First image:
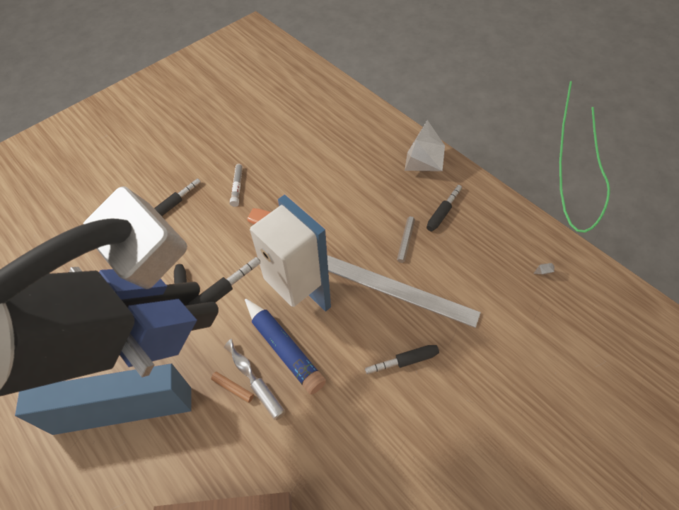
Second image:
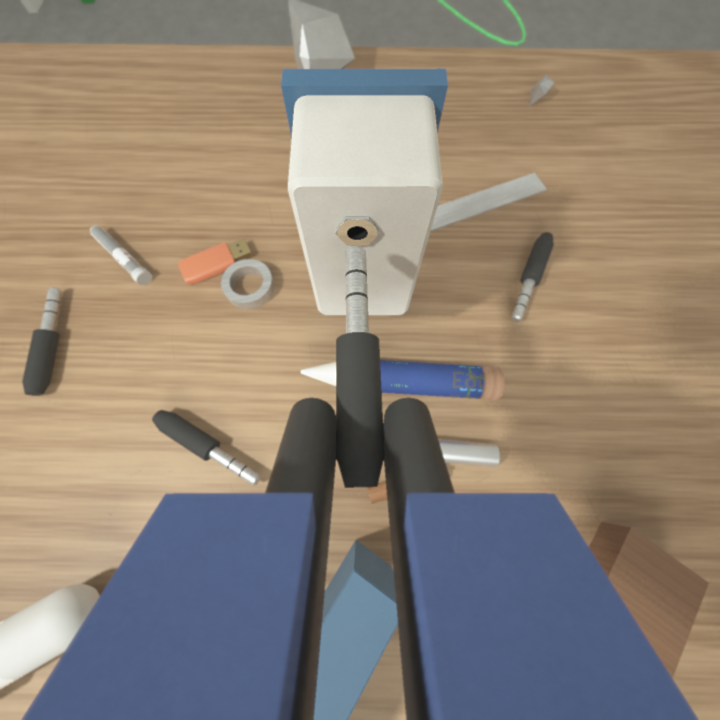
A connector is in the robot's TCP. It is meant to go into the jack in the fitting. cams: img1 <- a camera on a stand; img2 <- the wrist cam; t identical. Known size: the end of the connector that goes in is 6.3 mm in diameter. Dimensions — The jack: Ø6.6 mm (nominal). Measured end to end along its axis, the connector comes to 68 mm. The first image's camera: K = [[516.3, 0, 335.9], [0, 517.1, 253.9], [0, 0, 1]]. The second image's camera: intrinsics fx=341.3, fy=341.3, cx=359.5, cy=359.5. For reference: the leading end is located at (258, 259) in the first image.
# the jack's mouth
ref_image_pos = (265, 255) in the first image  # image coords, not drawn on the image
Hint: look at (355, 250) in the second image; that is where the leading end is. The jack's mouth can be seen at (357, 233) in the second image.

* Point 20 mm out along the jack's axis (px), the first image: (245, 270)
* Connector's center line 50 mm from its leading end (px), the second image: (359, 413)
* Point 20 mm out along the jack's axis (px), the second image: (357, 290)
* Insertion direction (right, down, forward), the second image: [0.00, -0.95, 0.32]
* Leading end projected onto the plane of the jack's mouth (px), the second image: (355, 233)
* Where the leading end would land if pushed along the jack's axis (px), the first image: (265, 254)
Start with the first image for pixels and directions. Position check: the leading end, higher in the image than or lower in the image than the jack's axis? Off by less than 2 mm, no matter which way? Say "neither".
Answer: neither
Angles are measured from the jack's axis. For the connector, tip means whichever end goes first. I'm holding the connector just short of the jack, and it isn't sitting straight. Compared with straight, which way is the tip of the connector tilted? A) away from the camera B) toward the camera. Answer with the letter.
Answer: A
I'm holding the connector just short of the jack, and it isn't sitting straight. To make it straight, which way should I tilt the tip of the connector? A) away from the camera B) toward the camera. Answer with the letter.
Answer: B
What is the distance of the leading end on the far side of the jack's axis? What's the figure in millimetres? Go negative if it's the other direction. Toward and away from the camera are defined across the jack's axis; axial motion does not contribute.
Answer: 0.2
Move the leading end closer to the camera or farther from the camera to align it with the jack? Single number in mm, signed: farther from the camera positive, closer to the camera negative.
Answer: -0.2
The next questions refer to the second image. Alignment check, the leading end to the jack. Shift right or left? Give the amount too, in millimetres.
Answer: Right, 0.5 mm
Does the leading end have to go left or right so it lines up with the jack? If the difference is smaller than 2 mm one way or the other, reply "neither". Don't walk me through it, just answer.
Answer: neither
